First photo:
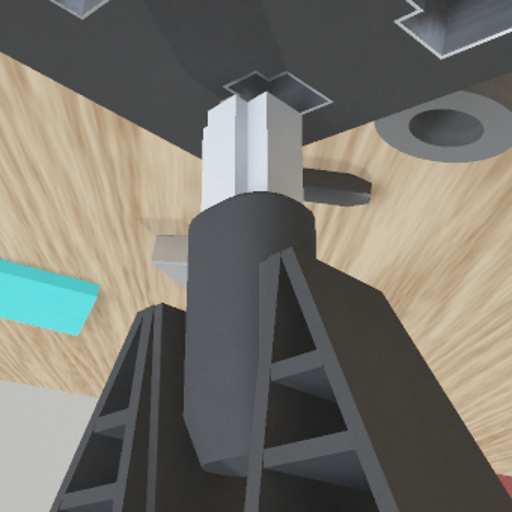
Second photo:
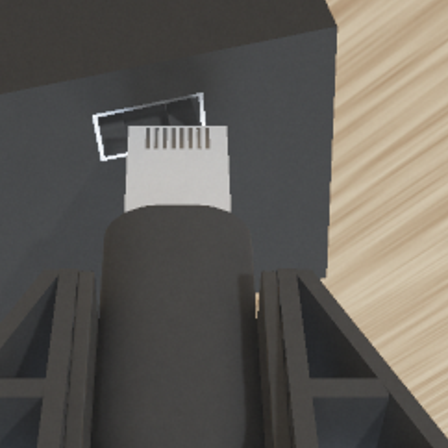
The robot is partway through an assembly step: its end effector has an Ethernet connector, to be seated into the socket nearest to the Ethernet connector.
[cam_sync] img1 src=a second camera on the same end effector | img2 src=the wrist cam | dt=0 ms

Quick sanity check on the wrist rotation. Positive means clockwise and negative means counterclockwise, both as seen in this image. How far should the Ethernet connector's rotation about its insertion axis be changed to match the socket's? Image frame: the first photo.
-5°
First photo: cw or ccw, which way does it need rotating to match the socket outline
ccw
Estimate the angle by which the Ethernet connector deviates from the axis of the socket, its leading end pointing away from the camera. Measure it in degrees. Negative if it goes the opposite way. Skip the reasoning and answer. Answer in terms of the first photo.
7
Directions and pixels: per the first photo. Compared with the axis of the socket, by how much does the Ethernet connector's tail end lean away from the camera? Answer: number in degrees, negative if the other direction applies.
-7
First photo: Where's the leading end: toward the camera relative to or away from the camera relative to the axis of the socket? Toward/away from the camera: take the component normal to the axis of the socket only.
Away
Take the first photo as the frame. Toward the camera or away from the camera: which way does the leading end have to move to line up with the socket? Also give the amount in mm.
1.5 mm toward
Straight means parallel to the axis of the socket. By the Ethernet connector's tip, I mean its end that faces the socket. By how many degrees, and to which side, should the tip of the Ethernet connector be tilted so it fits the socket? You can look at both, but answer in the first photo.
10° to the right
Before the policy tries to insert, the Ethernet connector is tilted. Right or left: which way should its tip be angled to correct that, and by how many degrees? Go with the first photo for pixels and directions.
Right, 10 degrees
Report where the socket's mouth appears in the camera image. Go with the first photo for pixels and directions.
[275, 101]
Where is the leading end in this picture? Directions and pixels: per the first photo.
[251, 119]
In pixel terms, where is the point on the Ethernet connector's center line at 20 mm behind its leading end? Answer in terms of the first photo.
[251, 257]
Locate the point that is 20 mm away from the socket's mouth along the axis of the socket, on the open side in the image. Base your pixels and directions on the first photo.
[247, 243]
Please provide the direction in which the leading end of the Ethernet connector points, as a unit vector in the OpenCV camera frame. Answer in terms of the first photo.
[0.00, -0.94, 0.33]
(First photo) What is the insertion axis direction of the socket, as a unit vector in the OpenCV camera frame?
[0.18, -0.96, 0.22]
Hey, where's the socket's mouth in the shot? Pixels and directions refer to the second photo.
[150, 127]
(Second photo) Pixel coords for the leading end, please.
[177, 144]
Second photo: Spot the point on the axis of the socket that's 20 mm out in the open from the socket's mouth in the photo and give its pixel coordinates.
[185, 259]
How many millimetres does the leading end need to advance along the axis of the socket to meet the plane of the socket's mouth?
2.5 mm
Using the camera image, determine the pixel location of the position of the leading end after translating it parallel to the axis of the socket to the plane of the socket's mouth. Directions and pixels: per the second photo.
[173, 129]
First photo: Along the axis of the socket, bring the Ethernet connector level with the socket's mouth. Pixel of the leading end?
[255, 103]
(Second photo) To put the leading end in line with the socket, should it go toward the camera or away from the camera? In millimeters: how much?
1.5 mm toward
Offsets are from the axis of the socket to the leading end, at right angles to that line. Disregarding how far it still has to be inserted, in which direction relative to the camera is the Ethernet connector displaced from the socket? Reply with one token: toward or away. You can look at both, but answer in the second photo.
away
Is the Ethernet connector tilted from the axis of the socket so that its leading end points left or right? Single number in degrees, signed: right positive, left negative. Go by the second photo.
11
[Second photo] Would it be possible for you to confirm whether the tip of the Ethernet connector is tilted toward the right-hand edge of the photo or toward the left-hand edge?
It is tilted toward the right-hand edge.
